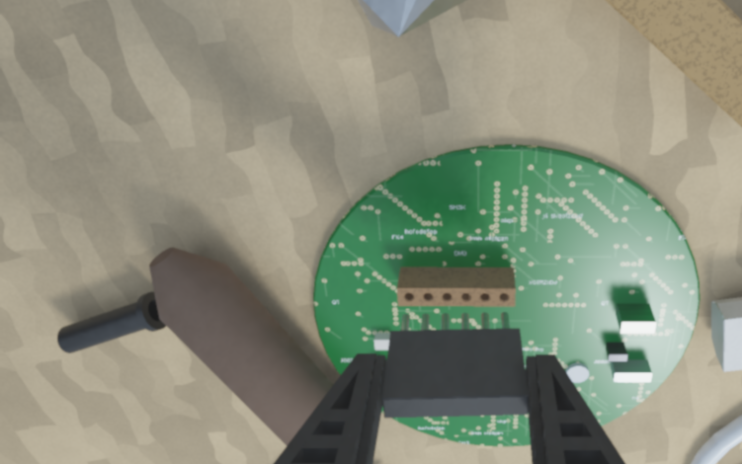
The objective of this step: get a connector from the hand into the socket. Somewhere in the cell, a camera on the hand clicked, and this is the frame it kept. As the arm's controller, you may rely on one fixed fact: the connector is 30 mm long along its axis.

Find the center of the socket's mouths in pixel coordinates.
[456, 297]

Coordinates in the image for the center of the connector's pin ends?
[455, 315]

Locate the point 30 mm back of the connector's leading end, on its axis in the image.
[455, 406]

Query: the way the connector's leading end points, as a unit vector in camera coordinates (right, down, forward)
[-0.02, -0.49, 0.87]

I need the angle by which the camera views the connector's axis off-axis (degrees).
40.4°

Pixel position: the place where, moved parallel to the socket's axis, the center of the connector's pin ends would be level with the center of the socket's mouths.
[456, 297]

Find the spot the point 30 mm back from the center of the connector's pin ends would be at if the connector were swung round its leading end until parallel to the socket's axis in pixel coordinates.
[450, 407]

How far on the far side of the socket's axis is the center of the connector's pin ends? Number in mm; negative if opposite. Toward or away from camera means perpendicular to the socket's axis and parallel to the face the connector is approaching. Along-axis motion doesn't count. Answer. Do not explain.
+0.1

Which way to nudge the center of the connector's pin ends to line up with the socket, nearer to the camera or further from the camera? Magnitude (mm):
Nearer, 0.1 mm

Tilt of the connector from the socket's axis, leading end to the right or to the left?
Left

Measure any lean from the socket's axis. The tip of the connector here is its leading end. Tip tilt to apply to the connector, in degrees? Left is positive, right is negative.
-2.1°
